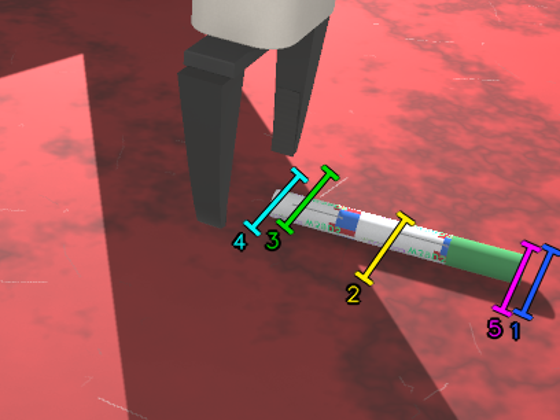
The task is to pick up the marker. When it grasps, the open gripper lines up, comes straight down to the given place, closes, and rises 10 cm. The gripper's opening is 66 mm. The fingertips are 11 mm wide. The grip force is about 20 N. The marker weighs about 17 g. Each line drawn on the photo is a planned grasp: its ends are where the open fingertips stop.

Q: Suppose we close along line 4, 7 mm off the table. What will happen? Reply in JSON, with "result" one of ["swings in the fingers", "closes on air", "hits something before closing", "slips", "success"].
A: {"result": "success"}
